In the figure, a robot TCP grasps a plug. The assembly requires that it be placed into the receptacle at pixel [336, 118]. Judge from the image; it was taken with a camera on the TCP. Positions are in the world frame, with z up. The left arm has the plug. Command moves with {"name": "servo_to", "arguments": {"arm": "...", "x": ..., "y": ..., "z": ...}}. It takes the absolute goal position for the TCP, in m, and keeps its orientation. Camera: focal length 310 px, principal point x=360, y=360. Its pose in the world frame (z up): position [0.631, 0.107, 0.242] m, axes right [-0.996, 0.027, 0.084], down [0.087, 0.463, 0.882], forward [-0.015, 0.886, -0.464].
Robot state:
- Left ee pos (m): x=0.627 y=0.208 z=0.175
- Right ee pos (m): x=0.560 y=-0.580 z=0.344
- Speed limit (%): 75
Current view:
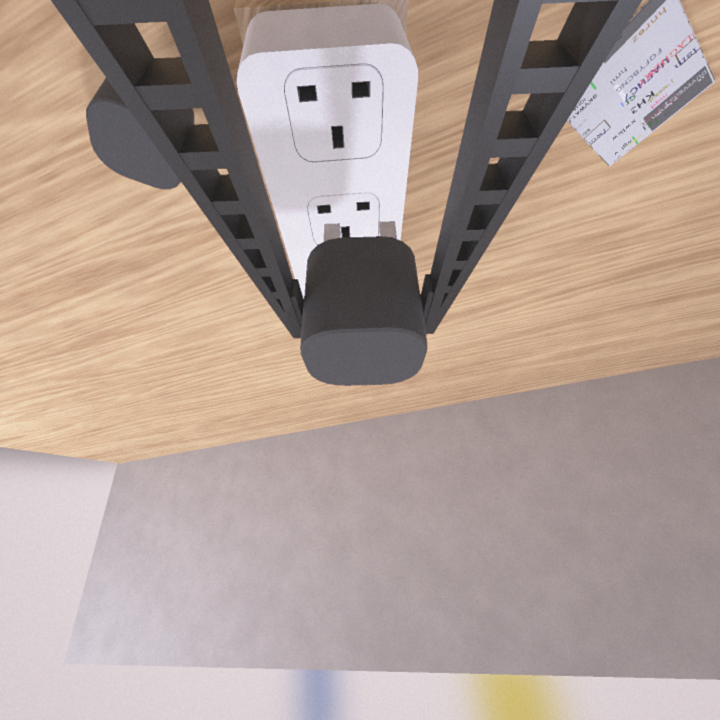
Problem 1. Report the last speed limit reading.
75%

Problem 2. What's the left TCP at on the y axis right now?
0.208 m

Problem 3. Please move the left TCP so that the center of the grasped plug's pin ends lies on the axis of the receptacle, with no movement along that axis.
{"name": "servo_to", "arguments": {"arm": "left", "x": 0.633, "y": 0.183, "z": 0.175}}
